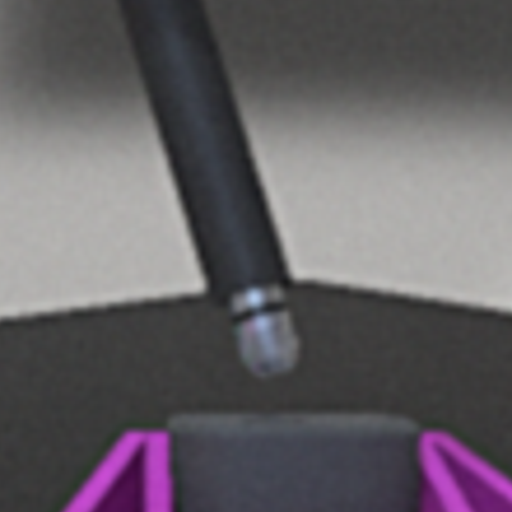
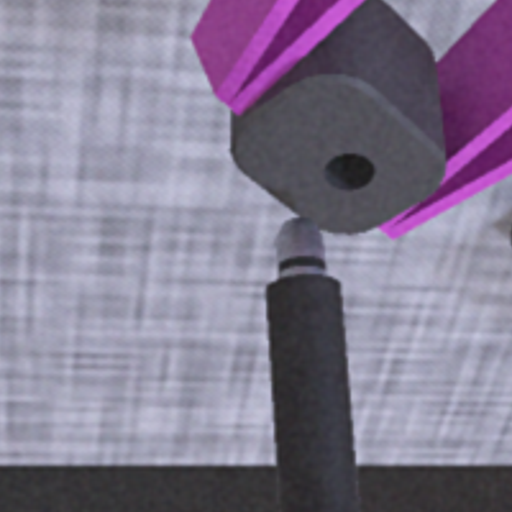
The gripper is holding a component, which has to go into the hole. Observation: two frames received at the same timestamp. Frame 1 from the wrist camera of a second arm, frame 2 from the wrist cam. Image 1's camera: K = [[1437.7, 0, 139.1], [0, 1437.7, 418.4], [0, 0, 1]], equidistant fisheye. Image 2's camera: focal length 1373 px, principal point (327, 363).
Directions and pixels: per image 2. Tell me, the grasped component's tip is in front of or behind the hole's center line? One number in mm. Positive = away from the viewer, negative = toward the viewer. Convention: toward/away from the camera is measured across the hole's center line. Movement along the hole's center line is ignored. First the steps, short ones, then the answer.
Image 2: tip at (298, 223), hole at (349, 172)
Image 1: tip at (275, 371), hole at (272, 419)
Let g be the gap along the axis, d the offset away from image 2's camera, and s the offset to the right in image 2
s ≈ -5.1 mm
In image 2 it looks 4.9 mm out along the axis: 0.7 g + 0.71 d + 0.02 s = 4.9
In image 1 it looks 4.2 mm out along the axis: 1.0 g + 0.04 d - 0.06 s = 4.2
Solving: g = 3.8 mm, d = 3.3 mm
=> 3.3

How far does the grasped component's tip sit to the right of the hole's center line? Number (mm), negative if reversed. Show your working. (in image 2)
Tip at (298, 223), hole at (349, 172)
Gap along the axis ≈ 3.7 mm
Pushed straight in, it lands at (298, 196)
Its miss has a component of 51.6 px to the left
Scale that way ≈ 10.02 px/mm
Offset = 51.6 / 10.02 = 5.1 mm
=> -5.1

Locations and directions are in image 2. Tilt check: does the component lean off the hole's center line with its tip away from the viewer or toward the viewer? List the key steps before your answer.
If it were straight, the component would be seen about 47° from end-on
It's seen about 65° from end-on
Its rear end leans 65 - 47 = 18° away from the viewer, so its tip points toward the viewer
=> toward

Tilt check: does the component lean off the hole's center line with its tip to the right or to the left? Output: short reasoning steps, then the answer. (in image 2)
Tip at (298, 223)
20 mm back along its center line: (312, 416)
If it were straight, that would be at (299, 385)
The difference has a component of 11.2 px to the right
At about 10.83 px/mm, that's 11.2 / 10.83 = 1.0 mm
Its rear end leans asin(1.0 / 20) = 3° that way, so its tip points to the left
=> left
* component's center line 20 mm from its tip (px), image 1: (208, 153)
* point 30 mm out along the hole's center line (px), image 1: (272, 52)
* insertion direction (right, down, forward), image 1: [0.00, 1.00, 0.07]
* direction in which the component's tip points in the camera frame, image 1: [0.28, 0.95, -0.10]
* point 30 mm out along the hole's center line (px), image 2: (359, 420)
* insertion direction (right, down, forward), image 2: [-0.02, -0.79, 0.61]
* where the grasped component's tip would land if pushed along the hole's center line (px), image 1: (275, 414)

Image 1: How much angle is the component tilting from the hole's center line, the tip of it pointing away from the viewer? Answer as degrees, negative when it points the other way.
-8

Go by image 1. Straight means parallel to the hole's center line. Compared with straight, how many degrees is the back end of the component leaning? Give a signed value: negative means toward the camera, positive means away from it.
+8°
